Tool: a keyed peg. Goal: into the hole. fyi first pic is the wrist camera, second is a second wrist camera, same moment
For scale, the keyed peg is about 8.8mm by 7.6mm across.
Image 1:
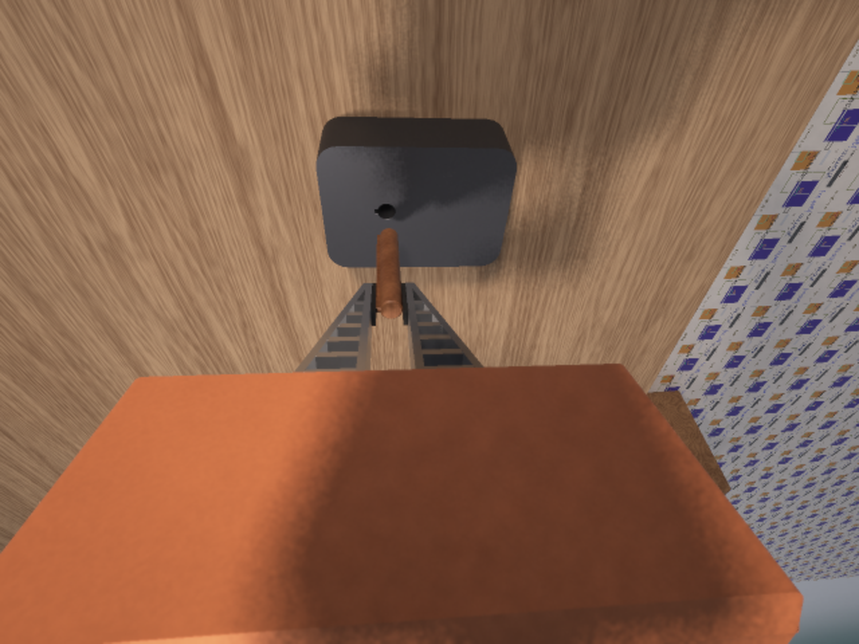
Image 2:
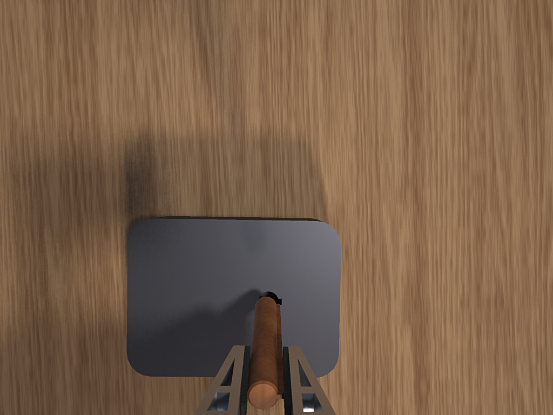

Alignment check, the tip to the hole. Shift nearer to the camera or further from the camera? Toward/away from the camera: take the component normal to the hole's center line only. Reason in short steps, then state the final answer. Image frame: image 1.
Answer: Image 1: tip at x=388, y=236, hole at x=386, y=211
Image 2: tip at x=265, y=306, hole at x=268, y=301
Let g be the gap along the axis, d the offset away from image 1's camera, and s the offset to the right in image 1
s ≈ 0.8 mm
In image 1 it looks 10.0 mm out along the axis: 0.55 g + 0.84 d = 10.0
In image 2 it looks 1.5 mm out along the axis: 0.22 g - 0.97 d - 0.01 s = 1.5
Solving: g = 15.3 mm, d = 1.9 mm
Final answer: nearer

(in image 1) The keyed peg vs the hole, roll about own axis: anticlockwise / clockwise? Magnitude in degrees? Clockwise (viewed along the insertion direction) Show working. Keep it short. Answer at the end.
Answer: Across its tip, its midline runs from x=379, y=236 to x=398, y=235
Matched to the hole, that would run from x=379, y=236 to x=398, y=235
So it's rolled about 0°
Final answer: 0°

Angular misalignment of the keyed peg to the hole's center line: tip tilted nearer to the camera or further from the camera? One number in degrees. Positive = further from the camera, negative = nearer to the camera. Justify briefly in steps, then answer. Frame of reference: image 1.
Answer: If it were straight, the keyed peg would be seen about 36° from end-on
It's seen about 27° from end-on
Its back end leans 36 - 27 = 9° nearer to the camera, so its tip points further from the camera
Final answer: 9

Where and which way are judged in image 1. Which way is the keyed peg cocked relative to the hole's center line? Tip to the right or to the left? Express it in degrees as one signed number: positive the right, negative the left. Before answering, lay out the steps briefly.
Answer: Tip at x=388, y=236
50 mm back along its center line: x=391, y=304
If it were straight, that would be at x=390, y=322
The difference has a component of 0.6 px to the right
At about 2.93 px/mm, that's 0.6 / 2.93 = 0.2 mm
Its back end leans asin(0.2 / 50) = 0° that way
Final answer: 0
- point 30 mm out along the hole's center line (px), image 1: x=387, y=254
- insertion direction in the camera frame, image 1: [-0.07, -0.73, 0.68]
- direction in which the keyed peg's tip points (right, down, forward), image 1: [-0.08, -0.60, 0.79]
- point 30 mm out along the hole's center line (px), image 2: x=268, y=323
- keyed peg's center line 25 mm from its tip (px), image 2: x=264, y=339
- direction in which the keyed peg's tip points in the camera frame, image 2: [-0.01, -0.18, 0.98]
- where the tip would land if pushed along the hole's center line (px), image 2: x=266, y=296
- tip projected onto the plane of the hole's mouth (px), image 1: x=388, y=215

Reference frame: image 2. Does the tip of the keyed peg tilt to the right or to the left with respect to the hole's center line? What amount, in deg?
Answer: 0°

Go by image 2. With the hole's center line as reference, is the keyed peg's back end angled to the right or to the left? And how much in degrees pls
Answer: 0°
